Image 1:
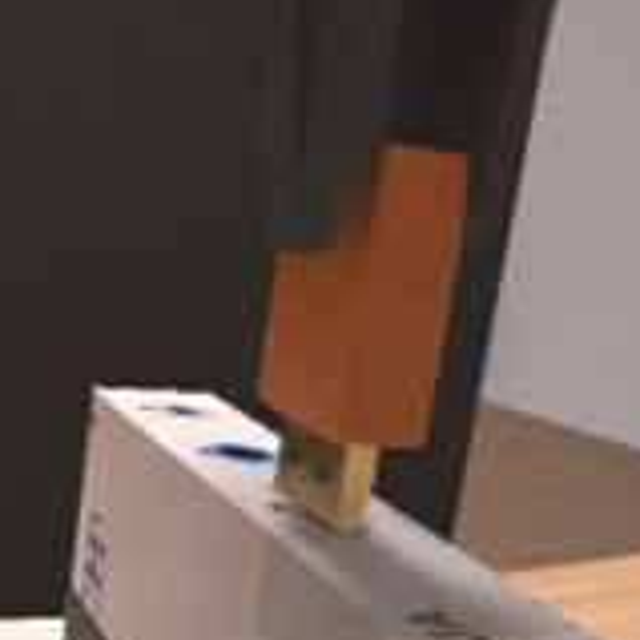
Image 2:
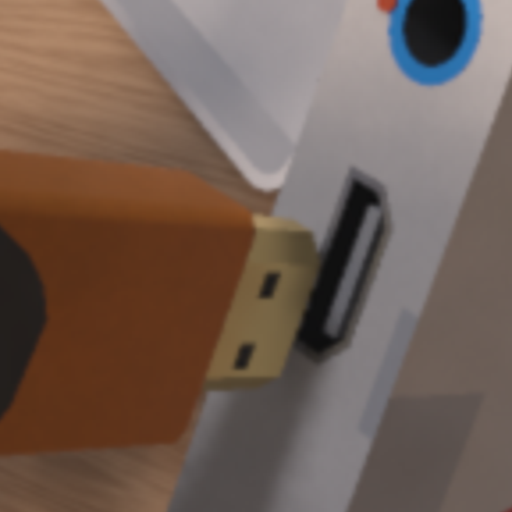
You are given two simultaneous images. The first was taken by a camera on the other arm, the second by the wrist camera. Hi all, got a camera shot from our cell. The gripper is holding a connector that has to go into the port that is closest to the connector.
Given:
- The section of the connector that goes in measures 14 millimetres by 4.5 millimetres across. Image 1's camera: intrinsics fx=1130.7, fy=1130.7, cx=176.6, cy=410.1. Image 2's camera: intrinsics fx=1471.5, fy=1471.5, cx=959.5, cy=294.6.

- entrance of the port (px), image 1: (322, 509)
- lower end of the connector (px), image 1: (321, 507)
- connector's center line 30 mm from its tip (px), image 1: (370, 210)
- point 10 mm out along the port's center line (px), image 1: (337, 418)
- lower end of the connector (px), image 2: (284, 309)
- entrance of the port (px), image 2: (344, 271)
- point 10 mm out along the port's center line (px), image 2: (237, 266)
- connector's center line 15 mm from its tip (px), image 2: (109, 305)
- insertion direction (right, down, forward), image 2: [0.42, 0.02, 0.91]
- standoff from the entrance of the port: 1.7 mm
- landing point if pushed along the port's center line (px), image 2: (301, 309)
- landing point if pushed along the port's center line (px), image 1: (318, 523)
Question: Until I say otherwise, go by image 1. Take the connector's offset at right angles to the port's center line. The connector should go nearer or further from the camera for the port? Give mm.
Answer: Further, 5.6 mm.
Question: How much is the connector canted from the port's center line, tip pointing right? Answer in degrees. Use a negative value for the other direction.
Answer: 0
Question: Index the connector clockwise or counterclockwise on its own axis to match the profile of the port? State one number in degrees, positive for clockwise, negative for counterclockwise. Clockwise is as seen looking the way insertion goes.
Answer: 0
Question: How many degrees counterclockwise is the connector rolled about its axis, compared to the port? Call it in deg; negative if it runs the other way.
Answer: 0
